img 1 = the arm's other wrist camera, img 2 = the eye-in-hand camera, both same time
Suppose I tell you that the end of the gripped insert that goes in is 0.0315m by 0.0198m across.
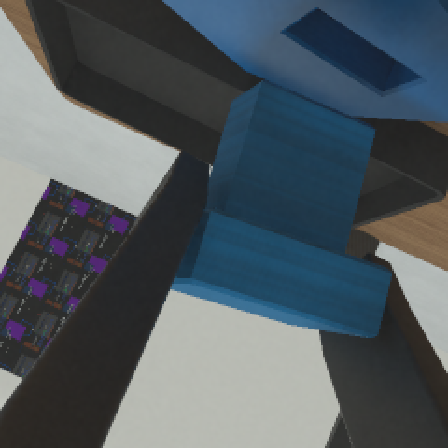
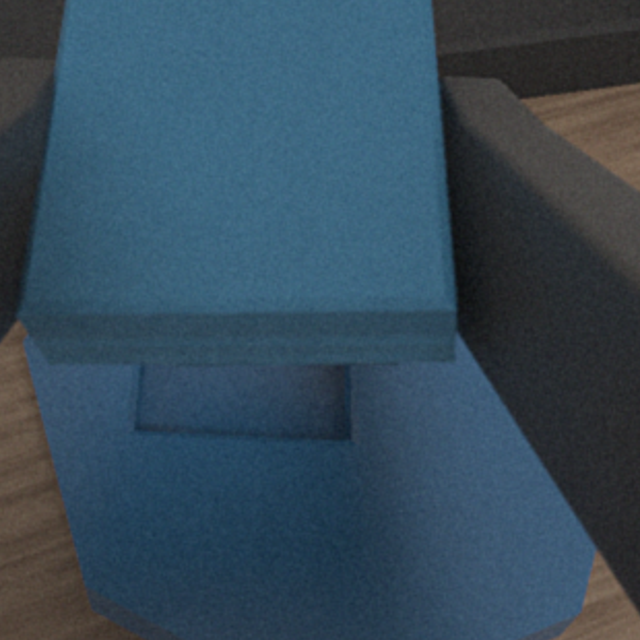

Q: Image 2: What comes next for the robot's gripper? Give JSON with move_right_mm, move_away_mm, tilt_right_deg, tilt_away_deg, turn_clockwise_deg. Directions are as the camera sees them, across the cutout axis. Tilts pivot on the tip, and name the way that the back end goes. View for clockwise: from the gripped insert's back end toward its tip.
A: {"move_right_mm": -4.9, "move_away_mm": -2.3, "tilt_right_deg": 8, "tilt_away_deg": 4, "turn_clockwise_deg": 0}
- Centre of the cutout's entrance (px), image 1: (352, 56)
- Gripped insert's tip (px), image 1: (304, 110)
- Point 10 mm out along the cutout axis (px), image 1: (337, 89)
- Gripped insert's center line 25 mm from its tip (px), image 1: (278, 204)
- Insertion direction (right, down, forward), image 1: [0.40, -0.89, 0.22]
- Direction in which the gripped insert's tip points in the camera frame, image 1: [0.26, -0.94, 0.22]
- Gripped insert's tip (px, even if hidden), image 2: (283, 299)
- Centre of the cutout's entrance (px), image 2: (245, 364)
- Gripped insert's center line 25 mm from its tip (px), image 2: (263, 220)
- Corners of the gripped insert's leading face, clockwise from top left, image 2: (186, 243), (383, 240), (388, 359), (178, 360)
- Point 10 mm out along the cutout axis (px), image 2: (246, 336)
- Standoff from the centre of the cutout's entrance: 0.0186 m
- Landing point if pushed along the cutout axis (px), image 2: (278, 353)
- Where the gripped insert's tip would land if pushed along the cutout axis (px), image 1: (332, 47)
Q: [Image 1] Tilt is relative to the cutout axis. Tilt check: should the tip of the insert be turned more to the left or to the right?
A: right
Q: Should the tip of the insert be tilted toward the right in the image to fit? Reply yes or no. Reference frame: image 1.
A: yes
